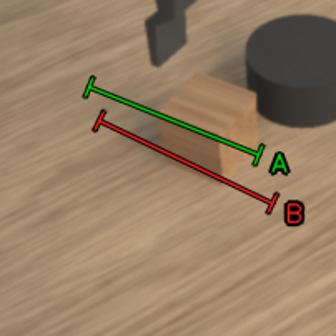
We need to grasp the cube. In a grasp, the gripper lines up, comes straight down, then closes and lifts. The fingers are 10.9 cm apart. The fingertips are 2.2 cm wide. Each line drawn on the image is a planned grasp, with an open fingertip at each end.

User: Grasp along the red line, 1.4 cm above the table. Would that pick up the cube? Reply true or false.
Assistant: true
